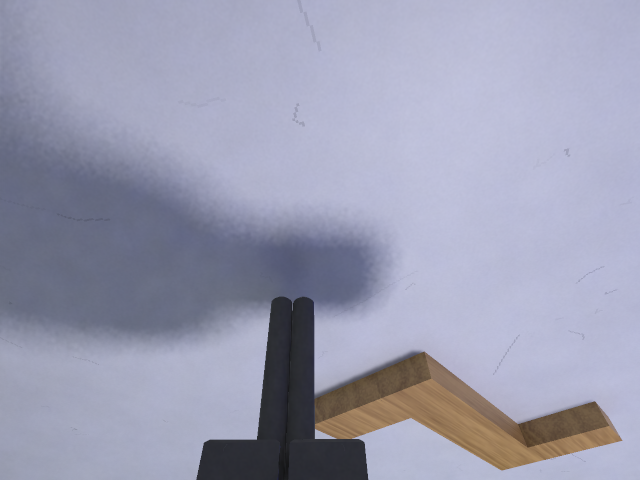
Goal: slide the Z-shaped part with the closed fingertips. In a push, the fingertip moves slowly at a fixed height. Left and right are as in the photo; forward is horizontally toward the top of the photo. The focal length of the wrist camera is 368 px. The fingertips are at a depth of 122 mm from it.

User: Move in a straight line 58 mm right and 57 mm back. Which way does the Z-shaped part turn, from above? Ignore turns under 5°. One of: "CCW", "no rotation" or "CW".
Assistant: no rotation

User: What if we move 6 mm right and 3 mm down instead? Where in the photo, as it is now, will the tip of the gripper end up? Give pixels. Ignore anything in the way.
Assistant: (312, 301)

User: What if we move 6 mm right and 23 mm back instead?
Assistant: (311, 347)

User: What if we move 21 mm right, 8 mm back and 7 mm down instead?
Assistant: (353, 306)
